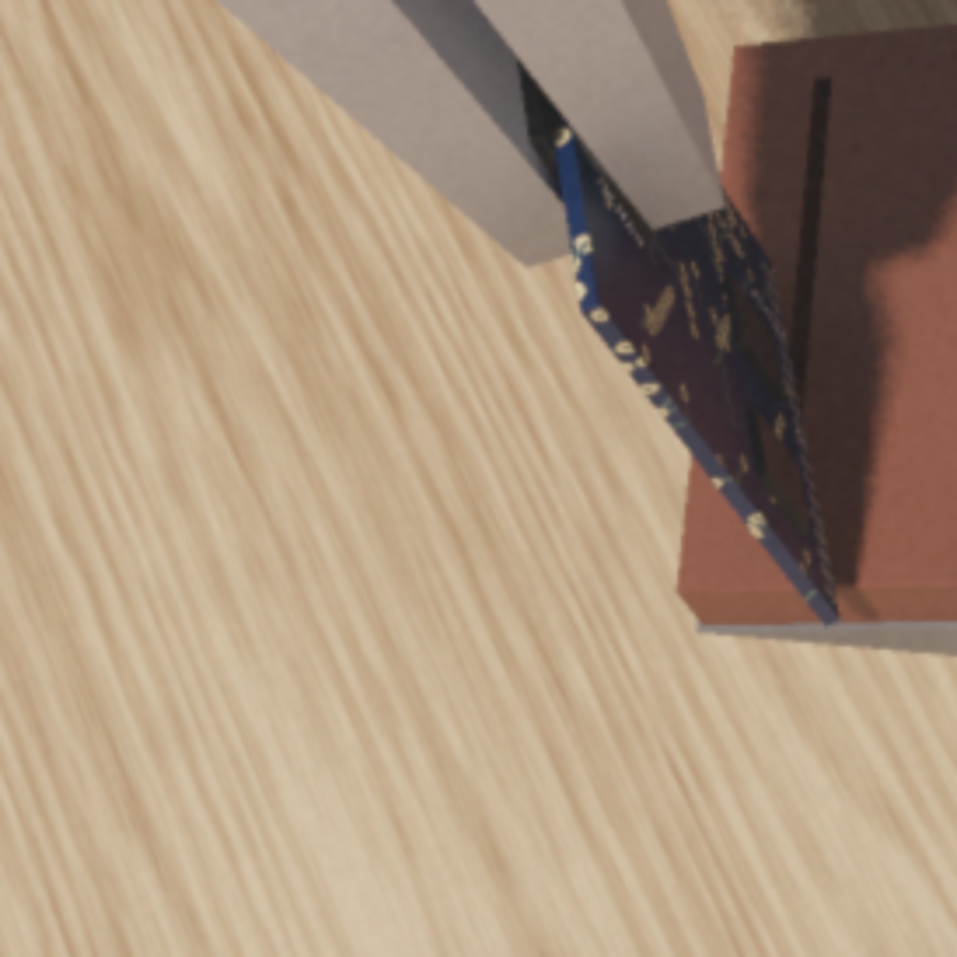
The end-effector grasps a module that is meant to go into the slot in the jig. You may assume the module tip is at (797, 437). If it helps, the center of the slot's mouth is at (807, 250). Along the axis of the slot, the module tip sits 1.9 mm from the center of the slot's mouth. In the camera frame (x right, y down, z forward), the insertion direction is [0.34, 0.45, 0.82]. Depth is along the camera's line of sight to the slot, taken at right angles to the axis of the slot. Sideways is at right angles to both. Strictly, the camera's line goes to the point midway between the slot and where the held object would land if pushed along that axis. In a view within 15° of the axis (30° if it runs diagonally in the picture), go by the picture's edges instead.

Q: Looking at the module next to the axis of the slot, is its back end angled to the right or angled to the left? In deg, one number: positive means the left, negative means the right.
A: 1

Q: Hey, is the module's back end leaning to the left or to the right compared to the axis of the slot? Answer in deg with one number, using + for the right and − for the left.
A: -1
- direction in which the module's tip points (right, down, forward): [0.37, 0.46, 0.80]
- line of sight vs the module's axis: 32 deg
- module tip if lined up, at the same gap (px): (802, 241)
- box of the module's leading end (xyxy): [757, 264, 842, 625]

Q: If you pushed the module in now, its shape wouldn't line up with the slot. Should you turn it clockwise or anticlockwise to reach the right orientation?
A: Turn it clockwise.

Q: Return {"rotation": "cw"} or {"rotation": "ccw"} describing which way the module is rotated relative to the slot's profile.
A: {"rotation": "ccw"}
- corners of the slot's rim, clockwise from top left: (814, 78), (832, 77), (801, 434), (781, 435)
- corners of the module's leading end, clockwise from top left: (757, 268), (772, 264), (842, 621), (825, 625)
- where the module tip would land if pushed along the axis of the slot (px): (803, 446)

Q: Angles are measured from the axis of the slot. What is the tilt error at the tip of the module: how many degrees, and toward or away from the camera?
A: 2° toward the camera

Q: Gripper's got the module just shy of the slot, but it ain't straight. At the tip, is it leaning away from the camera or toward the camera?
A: Toward
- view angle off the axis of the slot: 33 deg

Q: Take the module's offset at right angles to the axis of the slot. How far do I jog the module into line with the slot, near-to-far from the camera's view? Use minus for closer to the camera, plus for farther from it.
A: +19.1 mm
